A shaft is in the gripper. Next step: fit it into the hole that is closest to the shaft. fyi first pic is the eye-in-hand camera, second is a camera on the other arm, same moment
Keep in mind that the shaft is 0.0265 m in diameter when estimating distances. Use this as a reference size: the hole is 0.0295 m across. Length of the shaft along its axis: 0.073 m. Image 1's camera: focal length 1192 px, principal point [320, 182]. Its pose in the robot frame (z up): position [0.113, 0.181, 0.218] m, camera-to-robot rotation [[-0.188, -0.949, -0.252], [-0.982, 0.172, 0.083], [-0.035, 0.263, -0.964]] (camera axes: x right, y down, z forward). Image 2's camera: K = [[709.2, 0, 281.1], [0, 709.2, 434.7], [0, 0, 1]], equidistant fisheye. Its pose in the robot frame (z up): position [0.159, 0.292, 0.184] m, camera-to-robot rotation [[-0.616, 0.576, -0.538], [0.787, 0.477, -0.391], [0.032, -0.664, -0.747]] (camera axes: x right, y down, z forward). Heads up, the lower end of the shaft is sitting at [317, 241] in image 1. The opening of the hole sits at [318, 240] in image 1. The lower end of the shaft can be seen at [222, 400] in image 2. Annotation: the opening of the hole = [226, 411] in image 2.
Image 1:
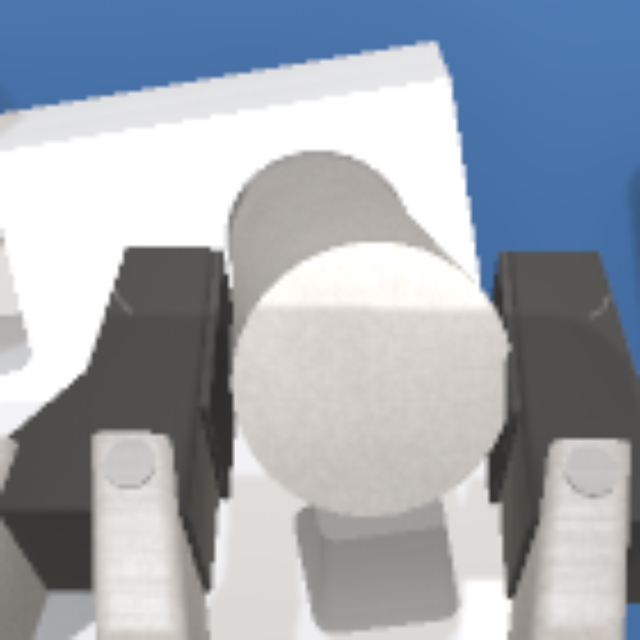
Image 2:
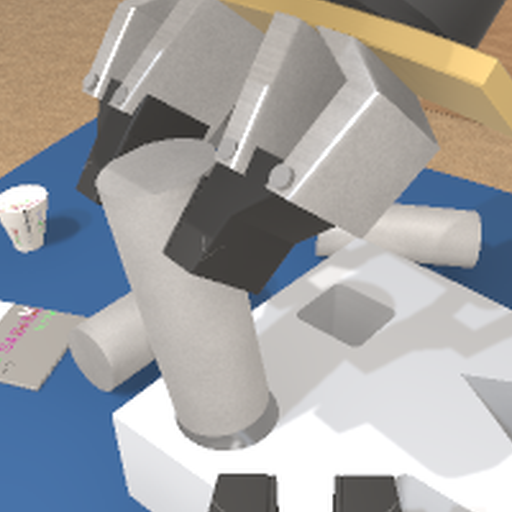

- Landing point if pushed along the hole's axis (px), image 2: [222, 413]
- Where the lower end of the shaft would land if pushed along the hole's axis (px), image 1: [318, 231]
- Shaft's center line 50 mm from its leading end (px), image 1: [349, 322]

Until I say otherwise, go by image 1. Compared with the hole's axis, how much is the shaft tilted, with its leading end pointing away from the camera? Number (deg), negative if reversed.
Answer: 8.4

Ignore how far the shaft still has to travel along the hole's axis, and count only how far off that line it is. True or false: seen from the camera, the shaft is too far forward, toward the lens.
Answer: True

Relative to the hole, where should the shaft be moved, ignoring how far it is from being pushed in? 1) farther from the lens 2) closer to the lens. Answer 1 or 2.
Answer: 1
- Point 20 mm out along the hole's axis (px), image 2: [225, 358]
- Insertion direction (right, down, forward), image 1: [0.04, -0.26, 0.96]
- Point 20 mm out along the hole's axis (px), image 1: [313, 283]
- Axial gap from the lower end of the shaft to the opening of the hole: 5.5 mm
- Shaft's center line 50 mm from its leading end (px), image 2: [179, 250]
